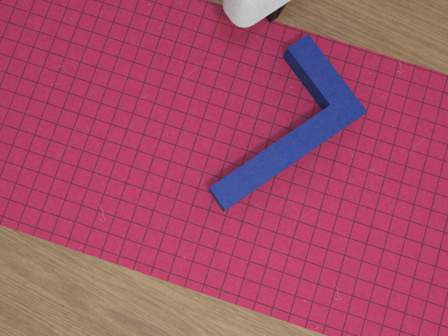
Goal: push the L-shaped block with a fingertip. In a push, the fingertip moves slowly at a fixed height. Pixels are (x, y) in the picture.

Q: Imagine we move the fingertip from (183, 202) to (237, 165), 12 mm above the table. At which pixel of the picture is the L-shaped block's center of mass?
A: (295, 128)

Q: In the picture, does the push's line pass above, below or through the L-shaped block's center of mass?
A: Through it

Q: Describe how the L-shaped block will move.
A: It slides along with almost no turn.
